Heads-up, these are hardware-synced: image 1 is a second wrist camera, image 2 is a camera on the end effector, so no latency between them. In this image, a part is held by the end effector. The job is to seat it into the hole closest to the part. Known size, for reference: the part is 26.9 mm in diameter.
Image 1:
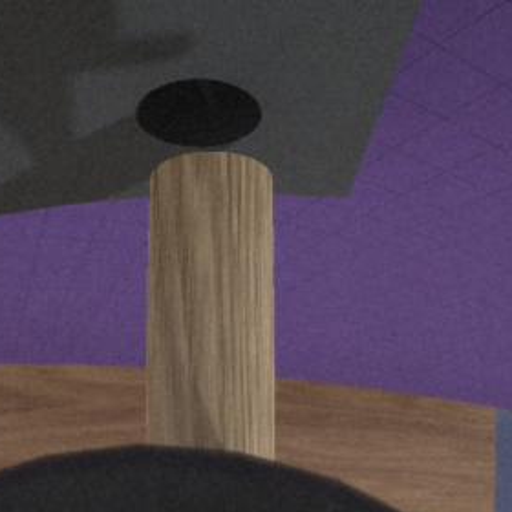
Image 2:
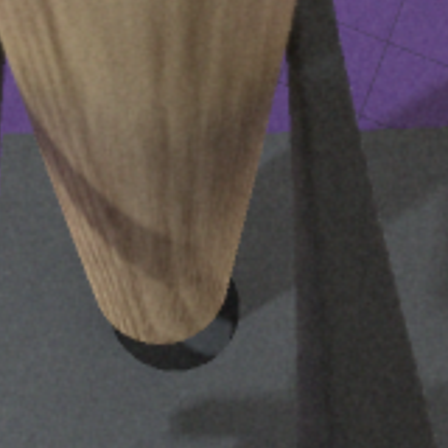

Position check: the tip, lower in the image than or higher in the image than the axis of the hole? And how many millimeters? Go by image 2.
3.3 mm higher
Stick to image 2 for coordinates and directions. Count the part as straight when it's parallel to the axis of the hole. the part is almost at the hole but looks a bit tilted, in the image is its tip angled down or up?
its tip is angled down.
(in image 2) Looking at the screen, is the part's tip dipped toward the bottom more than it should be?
Yes
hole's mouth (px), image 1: (198, 115)
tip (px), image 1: (211, 179)
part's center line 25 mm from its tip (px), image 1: (210, 280)
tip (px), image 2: (160, 279)
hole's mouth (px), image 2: (174, 307)
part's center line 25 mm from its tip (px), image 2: (158, 245)
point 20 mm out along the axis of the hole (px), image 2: (175, 292)
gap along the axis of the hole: 16.6 mm
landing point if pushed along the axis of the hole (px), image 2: (161, 293)
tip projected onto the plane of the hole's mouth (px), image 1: (212, 123)
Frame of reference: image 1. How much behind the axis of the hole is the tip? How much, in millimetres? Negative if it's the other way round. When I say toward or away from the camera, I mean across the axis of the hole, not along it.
3.1
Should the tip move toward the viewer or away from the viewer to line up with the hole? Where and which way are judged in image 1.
toward
